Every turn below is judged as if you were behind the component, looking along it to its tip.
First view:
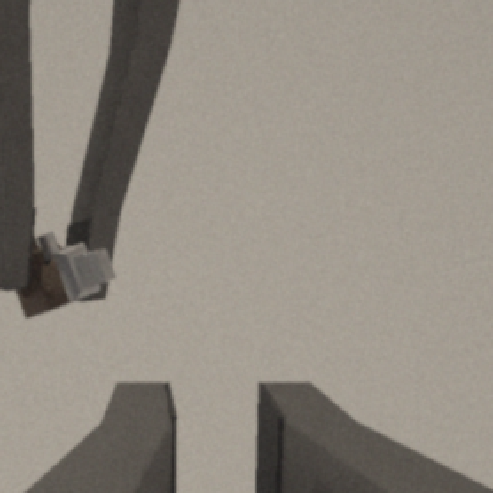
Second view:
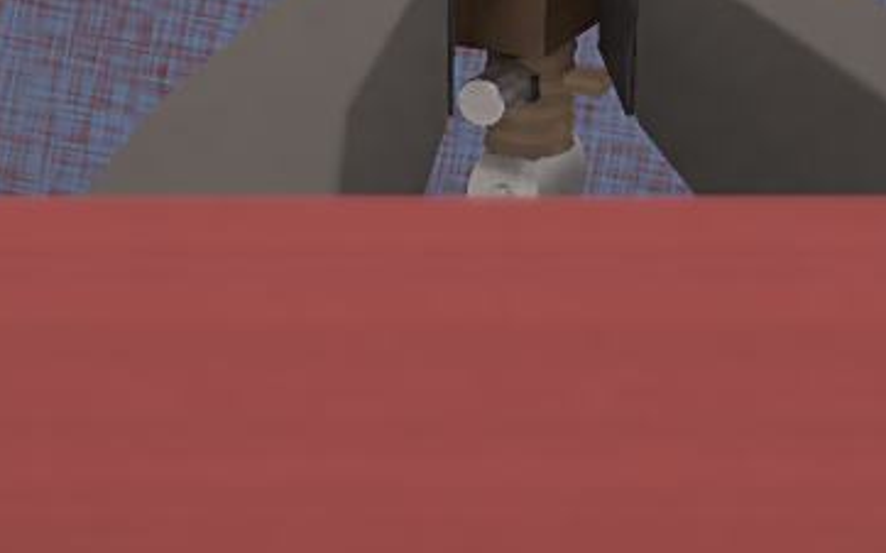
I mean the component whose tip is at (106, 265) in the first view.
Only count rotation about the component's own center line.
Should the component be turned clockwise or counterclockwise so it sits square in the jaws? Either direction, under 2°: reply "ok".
Counterclockwise
